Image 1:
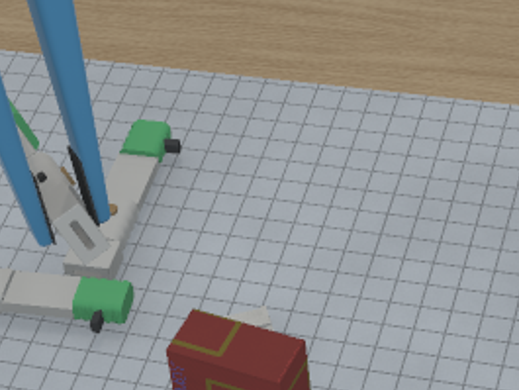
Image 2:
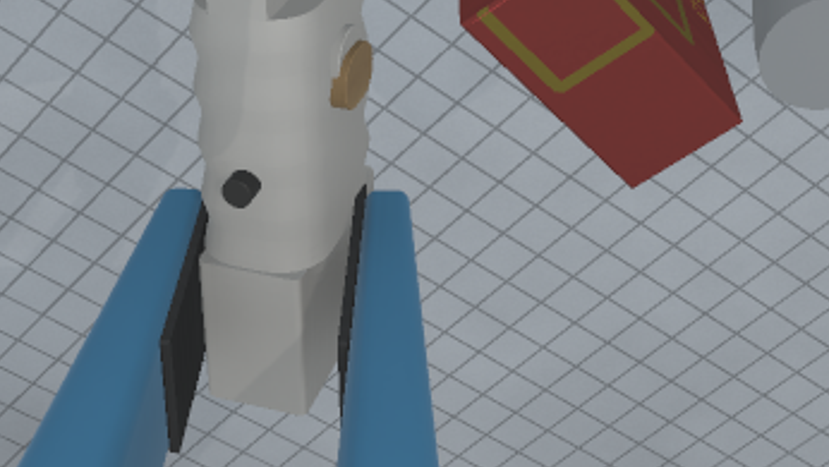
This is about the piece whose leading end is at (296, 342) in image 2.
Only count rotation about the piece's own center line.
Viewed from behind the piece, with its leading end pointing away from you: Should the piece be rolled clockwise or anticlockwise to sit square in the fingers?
anticlockwise
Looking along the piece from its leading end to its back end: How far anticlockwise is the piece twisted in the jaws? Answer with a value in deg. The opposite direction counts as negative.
+17
